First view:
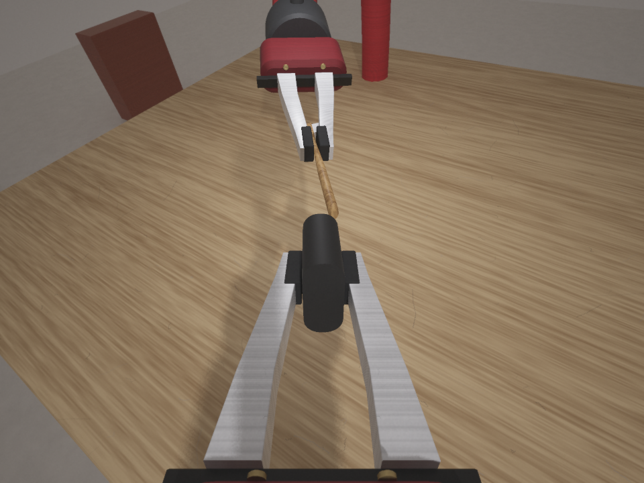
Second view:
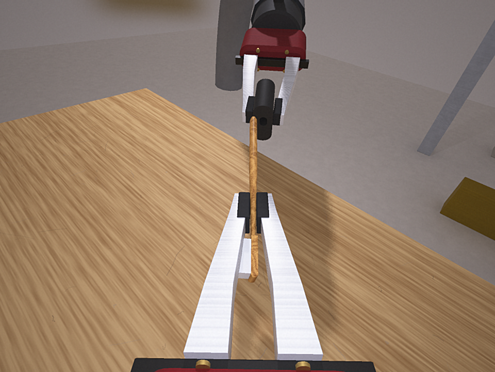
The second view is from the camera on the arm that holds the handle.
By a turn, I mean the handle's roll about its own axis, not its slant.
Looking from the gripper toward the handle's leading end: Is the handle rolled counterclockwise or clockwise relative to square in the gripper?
clockwise
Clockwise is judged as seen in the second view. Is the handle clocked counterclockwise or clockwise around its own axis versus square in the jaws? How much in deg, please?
10° clockwise
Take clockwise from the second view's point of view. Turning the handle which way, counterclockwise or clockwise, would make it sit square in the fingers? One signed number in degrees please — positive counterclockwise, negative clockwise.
10
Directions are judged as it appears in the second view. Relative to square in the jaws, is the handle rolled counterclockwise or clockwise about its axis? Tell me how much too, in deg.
10° clockwise
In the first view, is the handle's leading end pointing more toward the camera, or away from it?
toward
